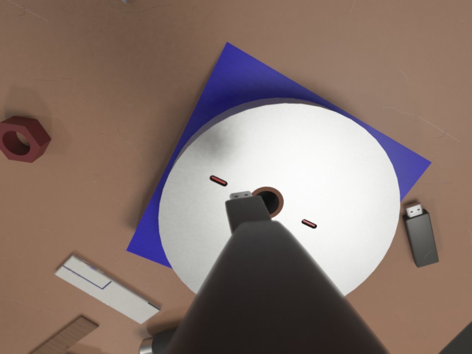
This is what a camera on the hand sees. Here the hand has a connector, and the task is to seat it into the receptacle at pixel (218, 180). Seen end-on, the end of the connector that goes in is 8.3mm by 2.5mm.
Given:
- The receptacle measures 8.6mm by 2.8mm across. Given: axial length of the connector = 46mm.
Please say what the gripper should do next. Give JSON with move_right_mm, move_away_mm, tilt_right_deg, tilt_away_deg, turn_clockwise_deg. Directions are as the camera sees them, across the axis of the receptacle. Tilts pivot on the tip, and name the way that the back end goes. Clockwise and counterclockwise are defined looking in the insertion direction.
{"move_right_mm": -8.3, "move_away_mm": 2.6, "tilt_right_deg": -5, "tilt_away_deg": -2, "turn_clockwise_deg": 34}
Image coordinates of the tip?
[240, 194]
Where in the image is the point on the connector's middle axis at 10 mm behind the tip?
[244, 207]
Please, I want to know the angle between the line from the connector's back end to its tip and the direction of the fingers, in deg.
11
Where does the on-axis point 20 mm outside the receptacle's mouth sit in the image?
[218, 200]
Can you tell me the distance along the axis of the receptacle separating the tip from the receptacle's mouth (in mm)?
21
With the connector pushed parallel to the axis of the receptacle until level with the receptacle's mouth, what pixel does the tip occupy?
[237, 174]
